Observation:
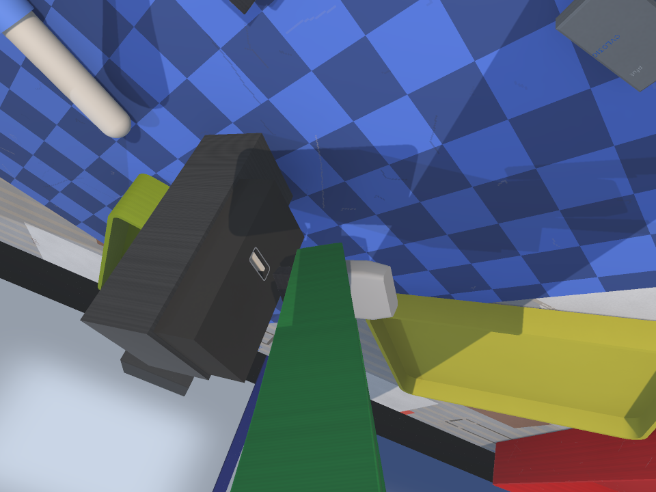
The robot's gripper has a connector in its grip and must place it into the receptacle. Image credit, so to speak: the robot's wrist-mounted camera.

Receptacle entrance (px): [260, 264]
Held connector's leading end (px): [280, 285]
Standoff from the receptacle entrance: 10.2 mm
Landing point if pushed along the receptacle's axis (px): [254, 281]
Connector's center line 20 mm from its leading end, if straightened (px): [336, 292]

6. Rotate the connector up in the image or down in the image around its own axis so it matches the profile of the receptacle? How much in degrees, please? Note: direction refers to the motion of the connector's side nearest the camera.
21° down

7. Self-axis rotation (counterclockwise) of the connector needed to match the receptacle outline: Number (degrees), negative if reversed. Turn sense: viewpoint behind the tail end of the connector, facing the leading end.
21

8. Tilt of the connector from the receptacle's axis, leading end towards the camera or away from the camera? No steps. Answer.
Away

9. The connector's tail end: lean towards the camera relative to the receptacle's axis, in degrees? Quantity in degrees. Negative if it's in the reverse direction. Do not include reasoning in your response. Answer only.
5

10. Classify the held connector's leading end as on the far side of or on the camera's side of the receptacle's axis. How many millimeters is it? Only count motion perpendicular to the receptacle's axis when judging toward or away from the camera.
1.9 mm to the camera's side

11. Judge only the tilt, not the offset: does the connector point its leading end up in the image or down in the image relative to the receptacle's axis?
Down
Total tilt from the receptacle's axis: 6°
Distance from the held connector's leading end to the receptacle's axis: 6.4 mm
